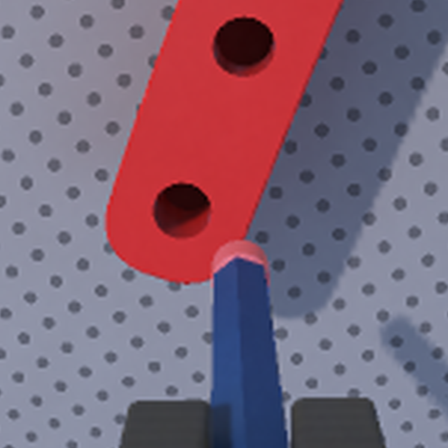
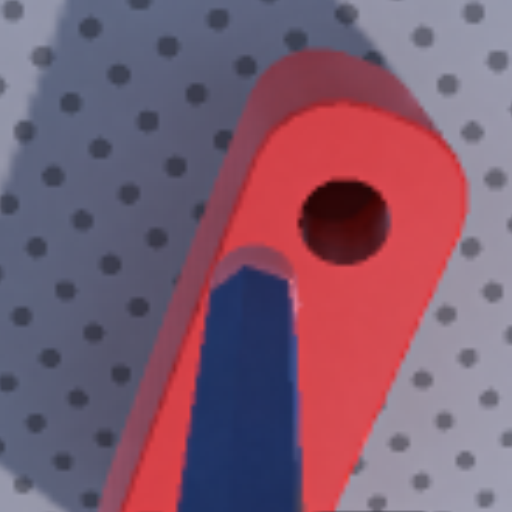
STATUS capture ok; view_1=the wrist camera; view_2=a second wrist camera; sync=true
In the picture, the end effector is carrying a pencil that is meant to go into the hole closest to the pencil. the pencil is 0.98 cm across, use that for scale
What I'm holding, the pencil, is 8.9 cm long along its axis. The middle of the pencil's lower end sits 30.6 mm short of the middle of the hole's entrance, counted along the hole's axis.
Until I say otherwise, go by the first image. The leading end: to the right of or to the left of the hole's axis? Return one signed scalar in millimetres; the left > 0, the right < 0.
-12
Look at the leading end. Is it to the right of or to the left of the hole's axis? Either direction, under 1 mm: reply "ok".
Right
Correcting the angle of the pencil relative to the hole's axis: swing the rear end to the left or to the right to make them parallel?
Left
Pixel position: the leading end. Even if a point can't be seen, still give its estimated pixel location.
(240, 264)
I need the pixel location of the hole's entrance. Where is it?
(182, 211)
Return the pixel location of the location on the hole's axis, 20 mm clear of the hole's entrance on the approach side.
(174, 240)
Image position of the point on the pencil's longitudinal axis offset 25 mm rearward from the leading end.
(243, 322)
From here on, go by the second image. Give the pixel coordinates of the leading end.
(254, 283)
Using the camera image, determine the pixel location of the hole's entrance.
(344, 222)
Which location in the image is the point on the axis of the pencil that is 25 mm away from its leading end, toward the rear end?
(250, 361)
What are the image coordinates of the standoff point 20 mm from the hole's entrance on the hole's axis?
(357, 266)
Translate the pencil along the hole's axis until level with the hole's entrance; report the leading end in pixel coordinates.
(251, 212)
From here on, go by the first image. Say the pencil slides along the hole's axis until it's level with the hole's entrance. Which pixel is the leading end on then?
(241, 216)
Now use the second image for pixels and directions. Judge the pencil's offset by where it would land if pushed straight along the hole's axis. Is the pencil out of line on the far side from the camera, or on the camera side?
On the camera side, 3 mm.
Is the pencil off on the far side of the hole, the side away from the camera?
No
